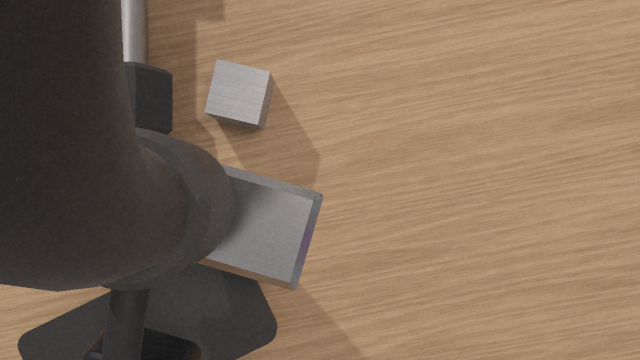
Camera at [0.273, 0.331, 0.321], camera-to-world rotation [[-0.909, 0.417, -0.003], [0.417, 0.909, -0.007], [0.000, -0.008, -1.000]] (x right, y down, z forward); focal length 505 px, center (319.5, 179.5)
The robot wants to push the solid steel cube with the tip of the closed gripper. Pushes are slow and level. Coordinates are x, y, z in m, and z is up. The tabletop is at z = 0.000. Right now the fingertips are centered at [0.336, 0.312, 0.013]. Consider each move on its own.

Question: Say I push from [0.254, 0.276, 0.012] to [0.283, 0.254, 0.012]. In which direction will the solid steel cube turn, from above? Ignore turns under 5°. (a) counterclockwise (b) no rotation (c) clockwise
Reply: a

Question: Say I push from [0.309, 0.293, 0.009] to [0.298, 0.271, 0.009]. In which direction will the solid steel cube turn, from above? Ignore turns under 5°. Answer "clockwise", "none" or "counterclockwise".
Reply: none

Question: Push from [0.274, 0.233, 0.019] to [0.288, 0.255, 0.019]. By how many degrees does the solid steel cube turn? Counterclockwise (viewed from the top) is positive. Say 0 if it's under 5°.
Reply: 0

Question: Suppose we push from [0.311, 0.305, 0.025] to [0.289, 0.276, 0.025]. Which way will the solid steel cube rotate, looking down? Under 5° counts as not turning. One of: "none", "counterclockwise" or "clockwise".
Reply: counterclockwise

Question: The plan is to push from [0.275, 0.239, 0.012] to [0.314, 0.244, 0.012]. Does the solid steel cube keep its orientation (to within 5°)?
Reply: No.
